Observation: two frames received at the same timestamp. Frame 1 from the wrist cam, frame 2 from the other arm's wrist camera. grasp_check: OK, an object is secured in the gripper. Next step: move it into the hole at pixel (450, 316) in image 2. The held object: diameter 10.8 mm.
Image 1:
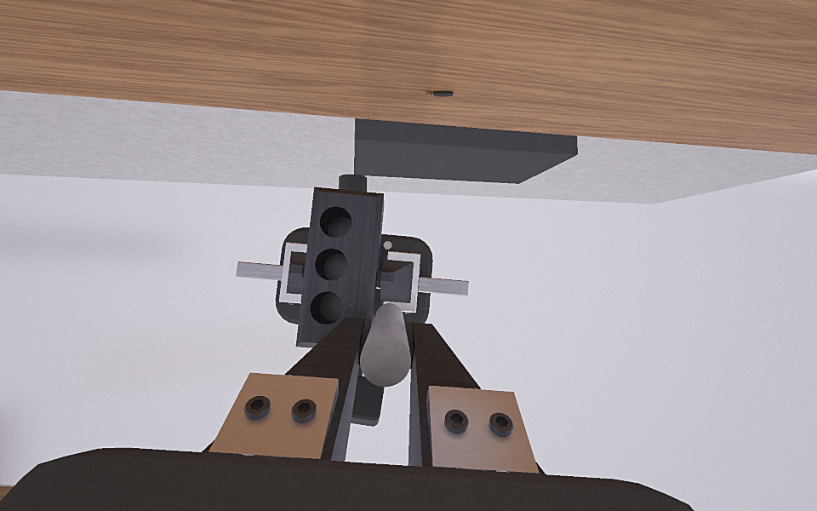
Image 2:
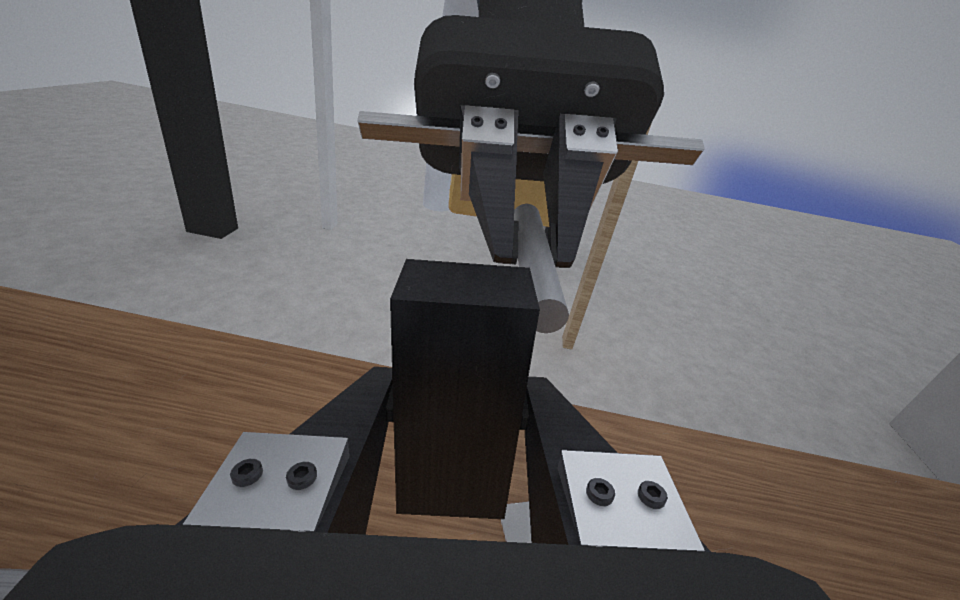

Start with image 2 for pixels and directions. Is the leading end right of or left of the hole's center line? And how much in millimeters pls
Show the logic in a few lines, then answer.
Leading end at (547, 316), hole at (450, 316)
Gap along the axis ≈ 0.6 mm
Pushed straight in, it lands at (548, 317)
Its miss has a component of 97.3 px right
Scale that way ≈ 3.92 px/mm
Offset = 97.3 / 3.92 = 24.8 mm
Final answer: 24.8 mm right

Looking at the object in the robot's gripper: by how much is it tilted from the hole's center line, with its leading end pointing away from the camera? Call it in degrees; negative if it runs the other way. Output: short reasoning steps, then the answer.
Leading end at (547, 316)
50 mm back along its center line: (529, 234)
If it were straight, that would be at (528, 245)
The difference has a component of 10.8 px closer to the camera
At about 2.63 px/mm, that's 10.8 / 2.63 = 4.1 mm
Its tail end leans asin(4.1 / 50) = 5° that way, so its leading end points farther from the camera
Final answer: 5

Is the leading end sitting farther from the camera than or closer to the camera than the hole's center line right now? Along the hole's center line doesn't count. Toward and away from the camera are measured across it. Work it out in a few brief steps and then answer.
Leading end at (547, 316), hole at (450, 316)
Gap along the axis ≈ 0.6 mm
Pushed straight in, it lands at (548, 317)
Its miss has a component of 8.3 px farther from the camera
Scale that way ≈ 3.35 px/mm
Offset = 8.3 / 3.35 = 2.5 mm
Final answer: farther
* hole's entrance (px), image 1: (326, 307)
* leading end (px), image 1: (389, 316)
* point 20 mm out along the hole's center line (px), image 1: (316, 309)
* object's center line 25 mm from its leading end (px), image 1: (388, 327)
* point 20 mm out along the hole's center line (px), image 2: (454, 281)
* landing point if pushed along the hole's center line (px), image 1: (389, 316)
